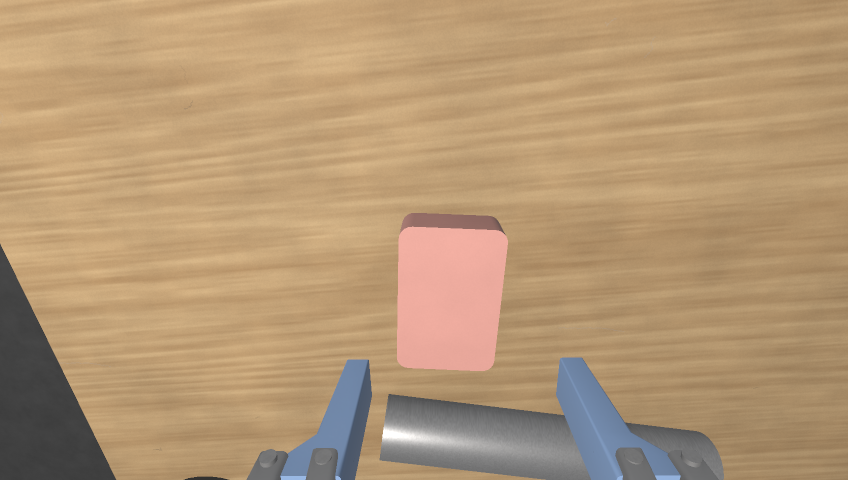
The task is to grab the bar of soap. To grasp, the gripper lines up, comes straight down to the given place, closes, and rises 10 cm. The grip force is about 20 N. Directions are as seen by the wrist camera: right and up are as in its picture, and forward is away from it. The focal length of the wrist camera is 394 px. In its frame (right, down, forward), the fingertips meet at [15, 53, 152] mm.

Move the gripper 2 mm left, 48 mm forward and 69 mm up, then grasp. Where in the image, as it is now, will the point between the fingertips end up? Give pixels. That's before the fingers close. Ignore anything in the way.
[450, 209]

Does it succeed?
No.
